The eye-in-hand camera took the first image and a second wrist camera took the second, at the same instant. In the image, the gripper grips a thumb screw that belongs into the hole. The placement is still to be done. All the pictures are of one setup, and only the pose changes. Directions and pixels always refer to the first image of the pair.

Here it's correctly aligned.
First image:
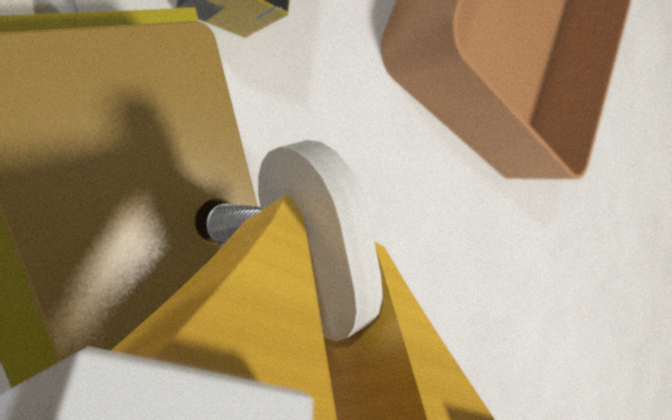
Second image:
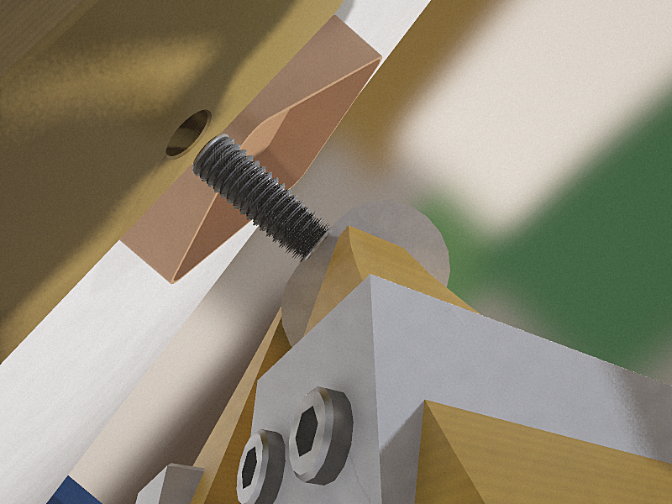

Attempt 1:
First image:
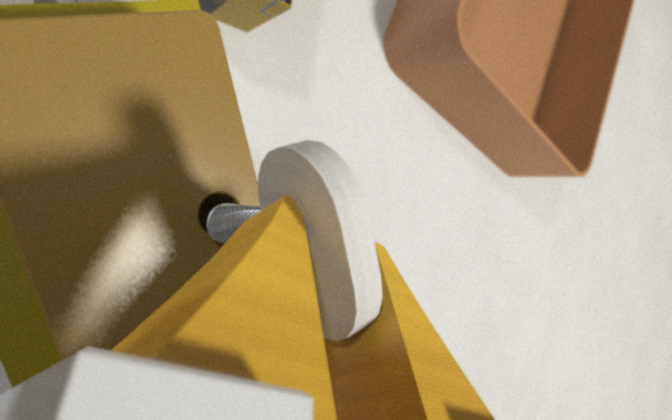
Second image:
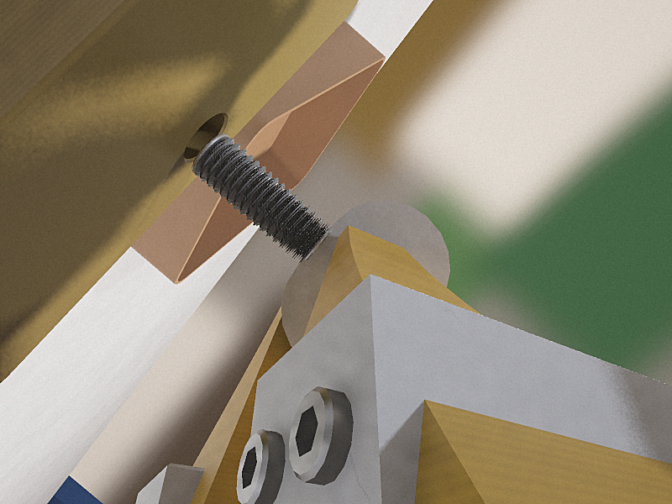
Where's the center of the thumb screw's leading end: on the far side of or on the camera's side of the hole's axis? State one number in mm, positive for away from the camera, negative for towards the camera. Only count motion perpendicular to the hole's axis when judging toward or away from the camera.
0.4

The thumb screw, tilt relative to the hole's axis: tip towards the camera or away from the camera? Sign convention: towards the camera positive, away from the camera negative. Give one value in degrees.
0.0
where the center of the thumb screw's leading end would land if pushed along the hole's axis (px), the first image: [221, 222]
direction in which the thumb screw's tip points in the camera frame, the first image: [-0.61, -0.06, 0.79]
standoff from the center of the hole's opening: 1.9 mm

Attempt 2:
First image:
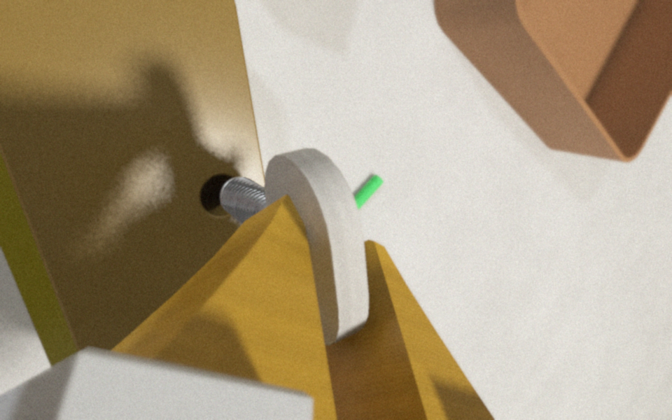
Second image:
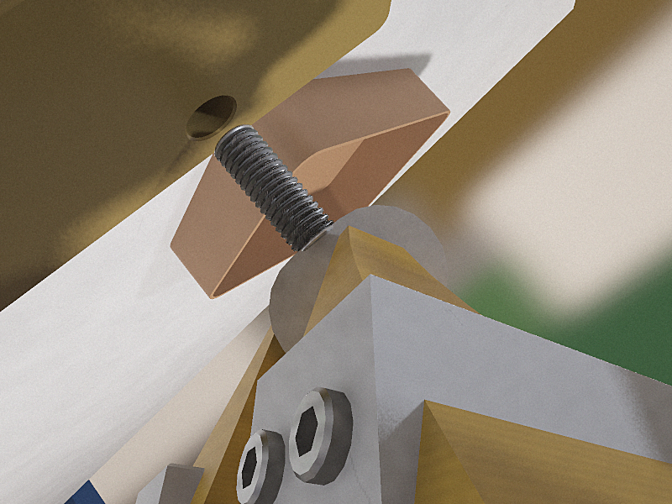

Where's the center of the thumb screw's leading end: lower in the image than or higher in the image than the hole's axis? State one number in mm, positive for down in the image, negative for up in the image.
-0.9

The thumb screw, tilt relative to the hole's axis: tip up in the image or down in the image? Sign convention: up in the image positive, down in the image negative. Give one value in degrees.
0.0
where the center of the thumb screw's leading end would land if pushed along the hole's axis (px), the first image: [232, 190]
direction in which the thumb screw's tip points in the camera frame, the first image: [-0.52, -0.27, 0.81]
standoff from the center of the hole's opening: 4.0 mm
